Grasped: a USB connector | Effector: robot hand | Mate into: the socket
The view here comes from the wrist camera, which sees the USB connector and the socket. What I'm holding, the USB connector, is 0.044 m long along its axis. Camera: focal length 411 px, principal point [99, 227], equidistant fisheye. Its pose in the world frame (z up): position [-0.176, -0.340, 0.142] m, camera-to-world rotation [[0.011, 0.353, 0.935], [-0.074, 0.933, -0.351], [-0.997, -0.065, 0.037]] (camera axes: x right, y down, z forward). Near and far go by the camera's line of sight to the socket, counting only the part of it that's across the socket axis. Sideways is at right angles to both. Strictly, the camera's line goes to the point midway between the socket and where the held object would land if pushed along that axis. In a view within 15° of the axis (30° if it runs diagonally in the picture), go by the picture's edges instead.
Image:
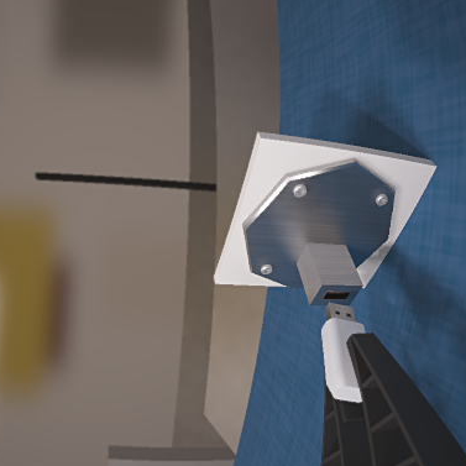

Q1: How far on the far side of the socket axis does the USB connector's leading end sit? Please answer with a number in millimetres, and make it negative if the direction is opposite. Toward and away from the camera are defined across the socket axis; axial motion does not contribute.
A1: -0.7
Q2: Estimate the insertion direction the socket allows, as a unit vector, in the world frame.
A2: [0.45, -0.90, 0.00]
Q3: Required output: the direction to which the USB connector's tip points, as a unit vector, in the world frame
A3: [0.56, -0.80, -0.24]
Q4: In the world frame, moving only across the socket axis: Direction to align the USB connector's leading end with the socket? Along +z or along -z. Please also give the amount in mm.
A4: -z, 1.0 mm
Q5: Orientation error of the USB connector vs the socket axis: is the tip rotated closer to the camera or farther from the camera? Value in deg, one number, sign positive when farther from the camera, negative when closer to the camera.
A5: 15.2
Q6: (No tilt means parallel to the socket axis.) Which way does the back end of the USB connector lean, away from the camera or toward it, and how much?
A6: Toward the camera, 15.2 degrees.
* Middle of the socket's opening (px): [336, 295]
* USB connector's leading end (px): [339, 308]
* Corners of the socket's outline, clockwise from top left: [327, 291], [350, 292], [345, 299], [322, 299]
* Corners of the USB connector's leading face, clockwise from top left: [328, 301], [353, 307], [349, 314], [324, 309]
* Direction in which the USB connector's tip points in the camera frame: [0.30, -0.53, 0.79]
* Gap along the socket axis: 6.9 mm
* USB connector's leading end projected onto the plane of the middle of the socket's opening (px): [334, 295]
